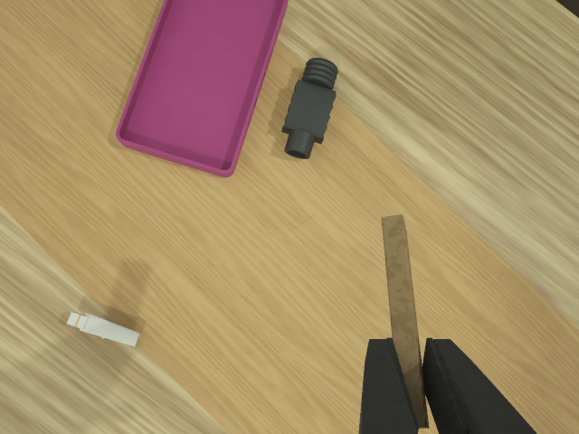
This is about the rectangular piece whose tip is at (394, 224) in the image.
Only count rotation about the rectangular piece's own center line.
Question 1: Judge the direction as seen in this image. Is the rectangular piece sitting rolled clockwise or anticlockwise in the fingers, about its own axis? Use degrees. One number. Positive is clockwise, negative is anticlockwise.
-18
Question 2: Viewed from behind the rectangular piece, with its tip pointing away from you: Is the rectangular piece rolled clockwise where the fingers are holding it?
No
